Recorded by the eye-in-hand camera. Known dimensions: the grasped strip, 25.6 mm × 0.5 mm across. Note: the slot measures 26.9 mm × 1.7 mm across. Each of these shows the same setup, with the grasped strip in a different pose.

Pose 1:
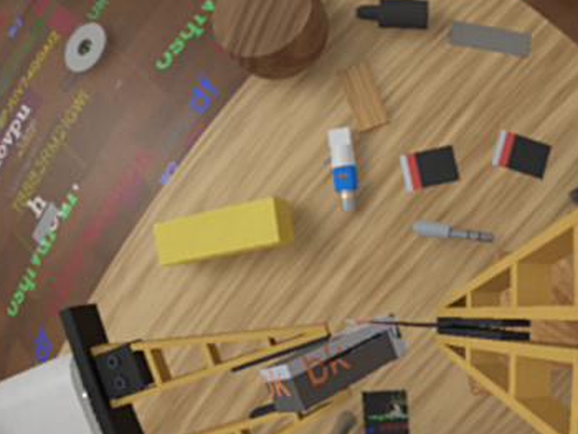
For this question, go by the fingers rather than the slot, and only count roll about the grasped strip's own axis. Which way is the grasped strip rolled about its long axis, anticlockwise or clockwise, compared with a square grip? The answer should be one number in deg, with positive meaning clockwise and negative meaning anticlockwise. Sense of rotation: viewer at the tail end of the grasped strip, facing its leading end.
+4
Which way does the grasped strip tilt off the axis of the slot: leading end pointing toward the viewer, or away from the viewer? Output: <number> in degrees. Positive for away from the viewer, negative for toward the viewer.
-3
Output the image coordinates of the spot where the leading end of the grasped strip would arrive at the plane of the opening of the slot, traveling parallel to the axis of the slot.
[350, 330]
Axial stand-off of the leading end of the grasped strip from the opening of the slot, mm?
12.7 mm

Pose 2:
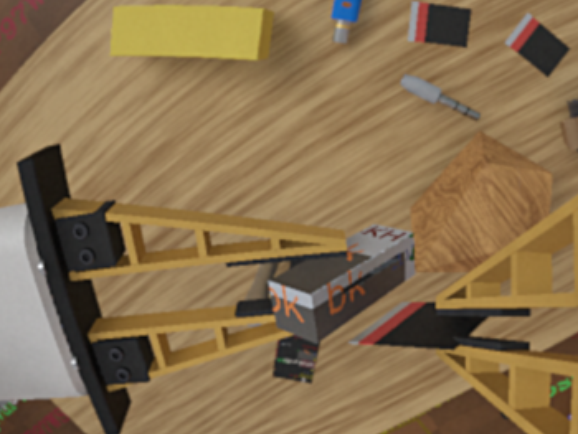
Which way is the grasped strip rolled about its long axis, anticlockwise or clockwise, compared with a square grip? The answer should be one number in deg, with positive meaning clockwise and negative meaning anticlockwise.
-28
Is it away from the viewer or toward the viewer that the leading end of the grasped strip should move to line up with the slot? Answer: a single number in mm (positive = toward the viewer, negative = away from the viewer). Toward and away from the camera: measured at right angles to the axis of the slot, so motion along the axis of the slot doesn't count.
+7.6
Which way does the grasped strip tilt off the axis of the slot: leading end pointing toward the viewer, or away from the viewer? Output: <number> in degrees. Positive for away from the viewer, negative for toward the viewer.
+13
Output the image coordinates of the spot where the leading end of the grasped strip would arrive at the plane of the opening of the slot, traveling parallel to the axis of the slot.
[373, 320]
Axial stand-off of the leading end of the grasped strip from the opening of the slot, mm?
1.3 mm
